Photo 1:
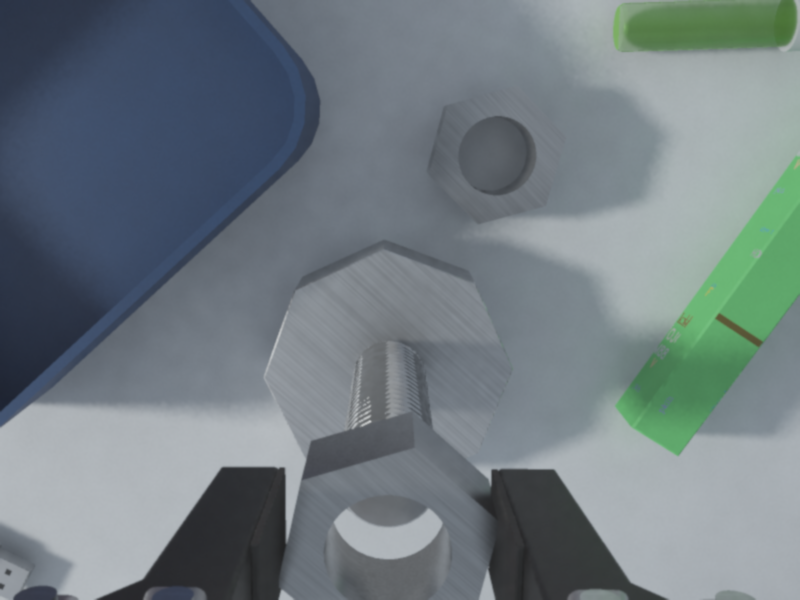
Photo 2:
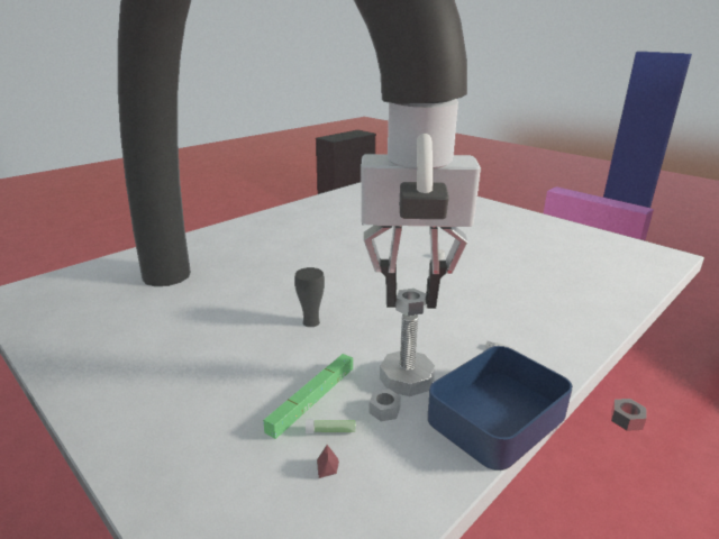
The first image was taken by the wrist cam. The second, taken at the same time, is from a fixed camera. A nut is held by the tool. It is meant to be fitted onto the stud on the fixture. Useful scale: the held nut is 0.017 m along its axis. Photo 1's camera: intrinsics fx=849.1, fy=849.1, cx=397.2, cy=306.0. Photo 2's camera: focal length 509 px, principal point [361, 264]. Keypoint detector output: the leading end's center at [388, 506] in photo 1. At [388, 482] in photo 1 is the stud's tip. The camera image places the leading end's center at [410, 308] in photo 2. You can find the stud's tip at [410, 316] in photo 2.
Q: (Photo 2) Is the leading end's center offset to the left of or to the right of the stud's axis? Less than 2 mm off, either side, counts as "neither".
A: neither

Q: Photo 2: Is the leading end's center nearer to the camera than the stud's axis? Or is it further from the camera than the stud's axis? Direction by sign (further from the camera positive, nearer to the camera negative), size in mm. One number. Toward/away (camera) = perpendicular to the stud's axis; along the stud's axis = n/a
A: 0.0

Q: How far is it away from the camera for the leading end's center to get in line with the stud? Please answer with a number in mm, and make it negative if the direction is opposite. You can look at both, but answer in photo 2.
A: 0.0

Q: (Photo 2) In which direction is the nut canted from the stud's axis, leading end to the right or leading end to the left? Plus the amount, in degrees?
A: 0.0 deg

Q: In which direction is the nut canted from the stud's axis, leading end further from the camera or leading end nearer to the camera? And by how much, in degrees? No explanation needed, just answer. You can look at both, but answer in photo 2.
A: Nearer, 0.3 deg

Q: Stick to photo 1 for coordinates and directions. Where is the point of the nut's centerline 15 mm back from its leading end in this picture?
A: [388, 548]

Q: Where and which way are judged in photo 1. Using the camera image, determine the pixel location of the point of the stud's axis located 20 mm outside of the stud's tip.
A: [387, 532]

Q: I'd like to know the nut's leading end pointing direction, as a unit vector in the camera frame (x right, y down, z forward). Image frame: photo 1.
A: [-0.01, -0.22, 0.98]

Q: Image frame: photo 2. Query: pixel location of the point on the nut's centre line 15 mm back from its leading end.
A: [411, 297]

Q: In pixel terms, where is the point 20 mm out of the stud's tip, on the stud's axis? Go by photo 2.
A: [411, 301]

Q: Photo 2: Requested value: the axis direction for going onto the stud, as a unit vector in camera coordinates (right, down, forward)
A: [-0.01, 0.90, 0.44]

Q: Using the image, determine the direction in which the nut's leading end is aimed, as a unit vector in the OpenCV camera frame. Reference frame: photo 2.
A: [-0.01, 0.90, 0.43]

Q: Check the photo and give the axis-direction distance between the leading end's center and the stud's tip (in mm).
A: 10.4 mm

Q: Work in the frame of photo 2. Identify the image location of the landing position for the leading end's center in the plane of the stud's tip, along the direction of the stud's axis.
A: [410, 316]

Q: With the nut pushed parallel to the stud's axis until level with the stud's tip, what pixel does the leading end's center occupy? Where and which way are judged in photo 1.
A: [388, 482]
